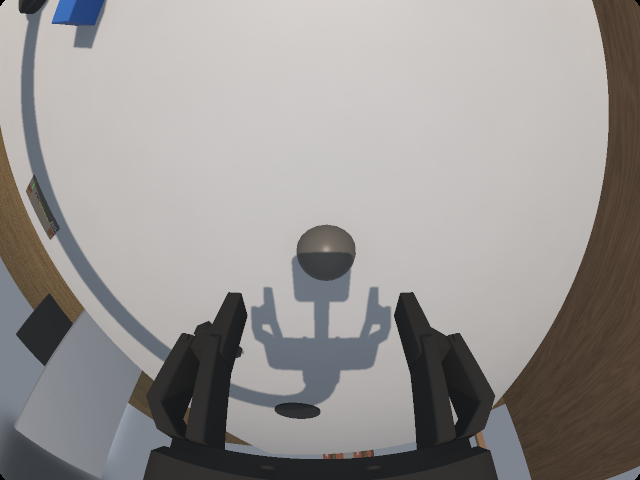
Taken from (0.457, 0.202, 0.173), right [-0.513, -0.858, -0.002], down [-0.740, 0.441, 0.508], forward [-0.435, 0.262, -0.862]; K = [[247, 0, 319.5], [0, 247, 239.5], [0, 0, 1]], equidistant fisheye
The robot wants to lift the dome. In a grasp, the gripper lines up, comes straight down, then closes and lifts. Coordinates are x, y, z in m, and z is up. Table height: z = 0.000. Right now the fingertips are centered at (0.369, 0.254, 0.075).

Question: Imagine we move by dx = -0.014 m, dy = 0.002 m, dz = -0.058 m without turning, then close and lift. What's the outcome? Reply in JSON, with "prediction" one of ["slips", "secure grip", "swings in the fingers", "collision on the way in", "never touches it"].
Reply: {"prediction": "slips"}
